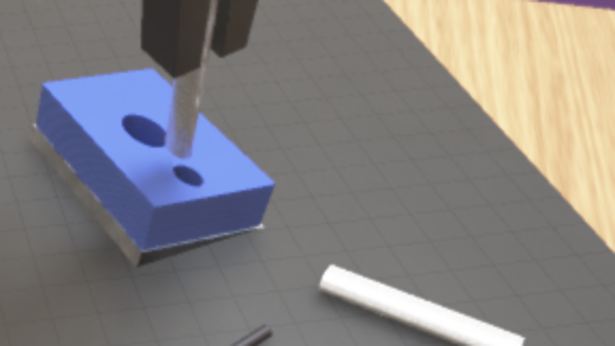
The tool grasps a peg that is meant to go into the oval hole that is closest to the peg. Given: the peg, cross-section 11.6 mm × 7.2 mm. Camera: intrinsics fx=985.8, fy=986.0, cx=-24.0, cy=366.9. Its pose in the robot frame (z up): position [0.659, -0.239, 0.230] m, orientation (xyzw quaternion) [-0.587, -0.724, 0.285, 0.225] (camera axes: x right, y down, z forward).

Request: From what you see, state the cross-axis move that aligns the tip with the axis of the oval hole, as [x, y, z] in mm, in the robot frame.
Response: [0.4, 5.6, -0.5]

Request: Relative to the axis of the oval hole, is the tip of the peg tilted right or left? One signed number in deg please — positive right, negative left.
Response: 5

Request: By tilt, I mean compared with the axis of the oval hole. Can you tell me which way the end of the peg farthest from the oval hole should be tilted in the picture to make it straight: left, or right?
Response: Right

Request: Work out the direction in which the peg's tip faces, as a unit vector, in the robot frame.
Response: [-0.15, 0.02, -0.99]

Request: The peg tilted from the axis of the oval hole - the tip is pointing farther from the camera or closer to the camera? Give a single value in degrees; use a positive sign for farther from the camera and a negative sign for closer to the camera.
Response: 13

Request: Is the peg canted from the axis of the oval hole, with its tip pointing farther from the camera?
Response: yes

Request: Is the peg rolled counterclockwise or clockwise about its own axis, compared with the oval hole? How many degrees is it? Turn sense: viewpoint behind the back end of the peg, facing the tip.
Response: Can't tell exactly from this view: somewhere between 1 degree counterclockwise and 29 degrees counterclockwise. A closer look or another angle would help.

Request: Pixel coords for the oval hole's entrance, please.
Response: x=188, y=175

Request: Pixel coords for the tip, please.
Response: x=178, y=148

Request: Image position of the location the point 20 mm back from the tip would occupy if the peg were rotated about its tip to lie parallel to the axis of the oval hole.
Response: x=194, y=94

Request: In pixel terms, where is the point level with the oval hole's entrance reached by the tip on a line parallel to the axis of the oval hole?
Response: x=172, y=171
